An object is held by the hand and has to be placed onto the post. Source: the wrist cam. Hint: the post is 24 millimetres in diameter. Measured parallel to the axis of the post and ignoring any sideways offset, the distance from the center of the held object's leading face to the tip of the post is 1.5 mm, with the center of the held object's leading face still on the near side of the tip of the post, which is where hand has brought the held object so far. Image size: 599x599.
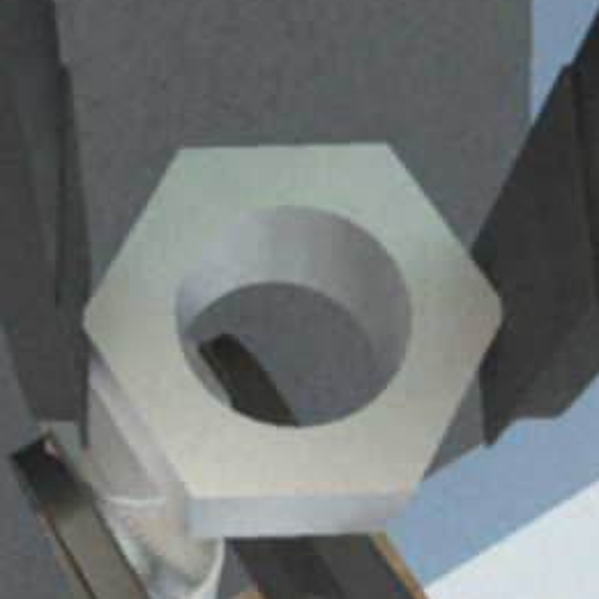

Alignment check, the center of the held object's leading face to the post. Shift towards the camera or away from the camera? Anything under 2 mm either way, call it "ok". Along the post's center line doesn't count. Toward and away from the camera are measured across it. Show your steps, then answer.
Leading end at (276, 377), post at (140, 412)
Gap along the axis ≈ 1.5 mm
Pushed straight on, it lands at (275, 382)
Its miss has a component of 43.5 px away from the camera
Scale that way ≈ 7.8 px/mm
Offset = 43.5 / 7.8 = 5.6 mm
=> towards
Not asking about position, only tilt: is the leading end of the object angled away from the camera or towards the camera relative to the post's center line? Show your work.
If it were straight, the object would be seen about 23° from end-on
It's seen about 19° from end-on
Its rear end leans 23 - 19 = 4° towards the camera, so its leading end points away from the camera
=> away
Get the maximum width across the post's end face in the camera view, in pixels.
182 px
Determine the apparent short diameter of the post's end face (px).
169 px
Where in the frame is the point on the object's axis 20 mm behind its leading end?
(293, 315)
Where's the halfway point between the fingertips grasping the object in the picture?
(283, 350)
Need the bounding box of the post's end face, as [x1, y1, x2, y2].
[50, 329, 231, 499]
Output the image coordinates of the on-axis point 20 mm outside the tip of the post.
(138, 345)
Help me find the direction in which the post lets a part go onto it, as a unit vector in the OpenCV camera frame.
[-0.01, 0.30, 0.95]
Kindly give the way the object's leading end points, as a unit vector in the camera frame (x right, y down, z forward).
[0.00, 0.25, 0.97]
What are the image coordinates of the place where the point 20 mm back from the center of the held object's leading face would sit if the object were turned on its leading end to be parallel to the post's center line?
(293, 305)
